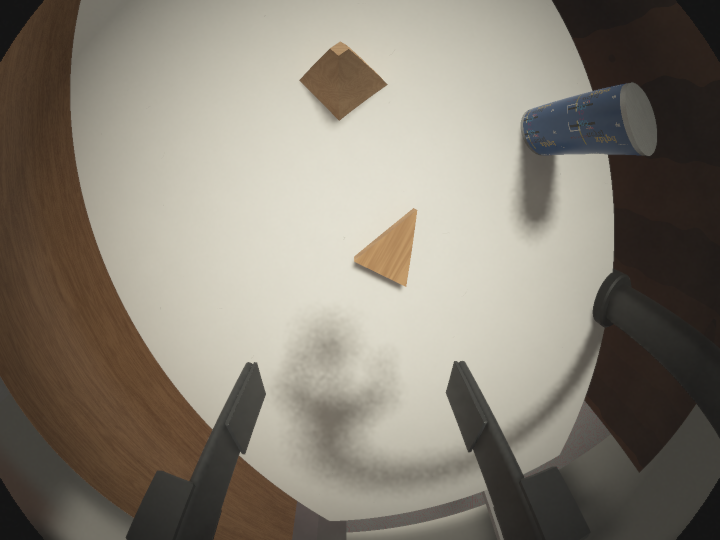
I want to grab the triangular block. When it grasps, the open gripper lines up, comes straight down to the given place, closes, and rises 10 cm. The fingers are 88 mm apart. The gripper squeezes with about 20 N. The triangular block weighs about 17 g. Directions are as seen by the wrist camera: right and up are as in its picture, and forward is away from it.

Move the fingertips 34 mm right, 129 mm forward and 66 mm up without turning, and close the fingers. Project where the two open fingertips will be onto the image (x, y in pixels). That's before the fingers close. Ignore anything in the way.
(346, 253) and (439, 253)

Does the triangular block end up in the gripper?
Yes.
